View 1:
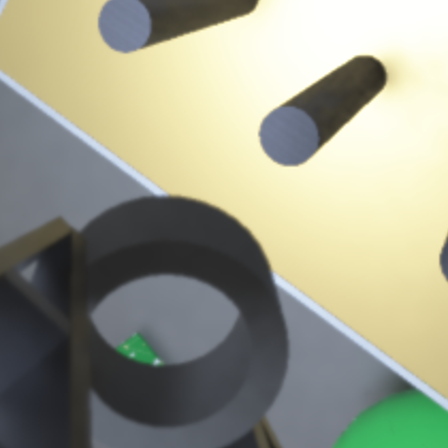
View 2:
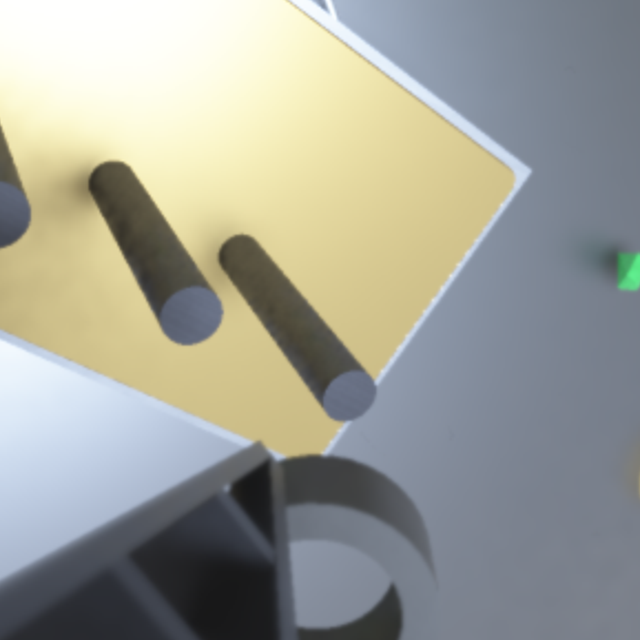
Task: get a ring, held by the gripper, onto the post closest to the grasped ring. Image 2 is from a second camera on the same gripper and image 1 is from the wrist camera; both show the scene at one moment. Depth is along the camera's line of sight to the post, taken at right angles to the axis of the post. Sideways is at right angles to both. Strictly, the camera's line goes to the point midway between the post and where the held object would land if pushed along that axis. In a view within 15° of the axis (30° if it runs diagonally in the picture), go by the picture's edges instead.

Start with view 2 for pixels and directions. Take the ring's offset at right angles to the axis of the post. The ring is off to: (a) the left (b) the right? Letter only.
a
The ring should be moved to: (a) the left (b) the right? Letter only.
b
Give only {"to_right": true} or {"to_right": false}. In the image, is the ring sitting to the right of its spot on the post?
{"to_right": false}
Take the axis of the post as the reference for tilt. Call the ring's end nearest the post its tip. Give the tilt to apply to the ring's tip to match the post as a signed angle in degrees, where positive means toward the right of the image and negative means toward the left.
-16°
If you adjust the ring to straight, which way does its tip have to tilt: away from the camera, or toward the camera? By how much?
Toward the camera, 19 degrees
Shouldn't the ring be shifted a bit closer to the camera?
No
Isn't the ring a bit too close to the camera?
Yes
